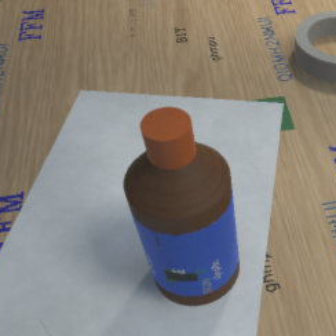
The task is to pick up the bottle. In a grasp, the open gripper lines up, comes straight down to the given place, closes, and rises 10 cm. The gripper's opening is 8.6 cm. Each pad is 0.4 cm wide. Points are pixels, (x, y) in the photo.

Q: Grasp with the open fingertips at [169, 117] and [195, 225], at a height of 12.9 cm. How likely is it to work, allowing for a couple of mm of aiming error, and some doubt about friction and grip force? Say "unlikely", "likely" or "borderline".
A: likely
